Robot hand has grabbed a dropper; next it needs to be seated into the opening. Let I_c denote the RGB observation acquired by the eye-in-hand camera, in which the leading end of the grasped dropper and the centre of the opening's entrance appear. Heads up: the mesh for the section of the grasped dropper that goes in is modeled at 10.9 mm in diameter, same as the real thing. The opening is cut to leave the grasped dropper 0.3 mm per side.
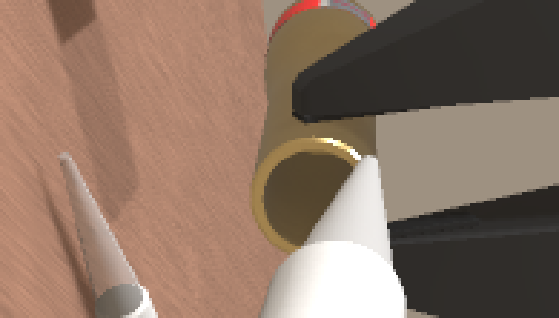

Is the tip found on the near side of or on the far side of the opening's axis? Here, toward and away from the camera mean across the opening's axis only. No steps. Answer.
near side

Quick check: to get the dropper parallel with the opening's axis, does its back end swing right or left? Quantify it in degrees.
4° right

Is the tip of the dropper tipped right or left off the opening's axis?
right

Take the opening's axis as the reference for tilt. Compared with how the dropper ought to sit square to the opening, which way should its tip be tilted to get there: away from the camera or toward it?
Away from the camera

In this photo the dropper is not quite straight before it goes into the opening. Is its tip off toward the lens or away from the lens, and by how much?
Toward the lens, 2°
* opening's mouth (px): (314, 199)
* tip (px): (368, 164)
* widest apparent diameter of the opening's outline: 103 px
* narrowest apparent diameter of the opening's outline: 98 px
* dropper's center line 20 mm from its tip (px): (355, 222)
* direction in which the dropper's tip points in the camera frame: [0.14, -0.25, 0.96]
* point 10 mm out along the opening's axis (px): (312, 225)
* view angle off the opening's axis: 16°
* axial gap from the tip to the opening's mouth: 0 mm
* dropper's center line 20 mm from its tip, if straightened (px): (370, 215)
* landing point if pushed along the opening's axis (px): (368, 164)
